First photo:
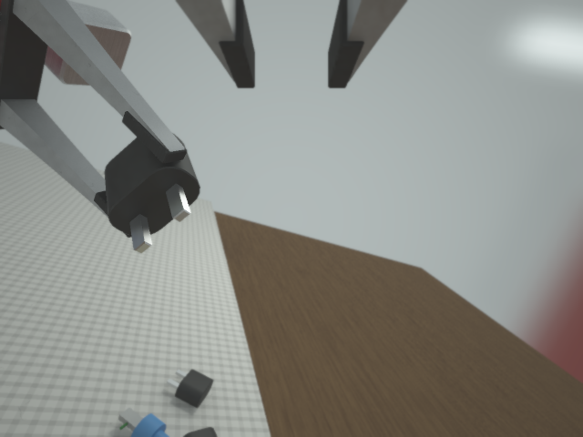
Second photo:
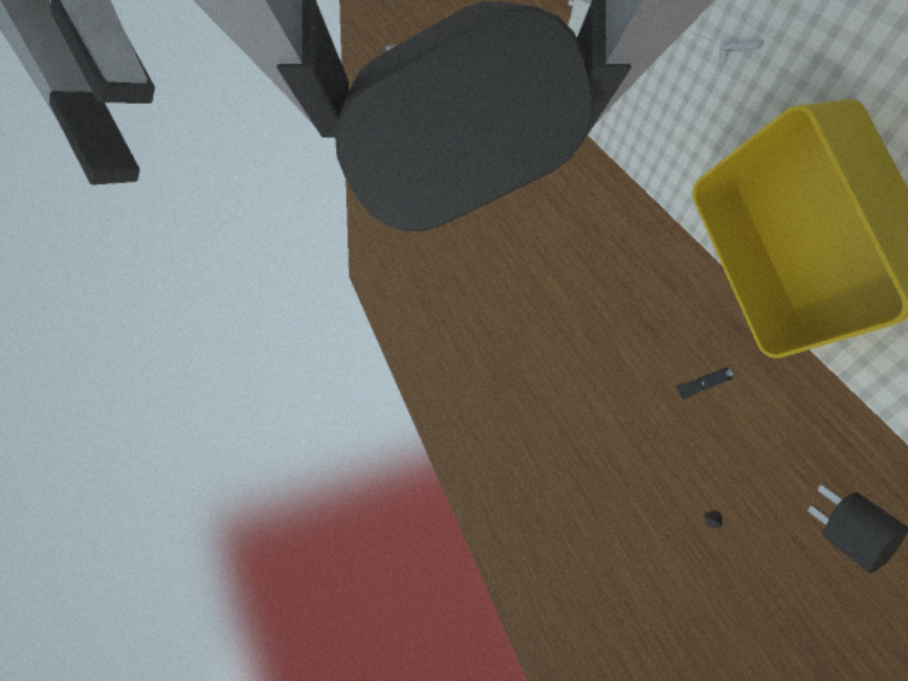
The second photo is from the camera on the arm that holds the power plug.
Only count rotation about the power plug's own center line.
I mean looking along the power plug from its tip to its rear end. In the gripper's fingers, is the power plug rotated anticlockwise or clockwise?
Clockwise
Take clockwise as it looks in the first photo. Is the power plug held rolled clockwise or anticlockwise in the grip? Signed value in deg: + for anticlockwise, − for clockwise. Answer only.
-25
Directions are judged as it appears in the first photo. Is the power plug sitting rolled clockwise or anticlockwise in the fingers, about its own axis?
Clockwise
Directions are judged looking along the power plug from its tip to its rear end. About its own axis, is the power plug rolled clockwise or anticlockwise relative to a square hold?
Clockwise
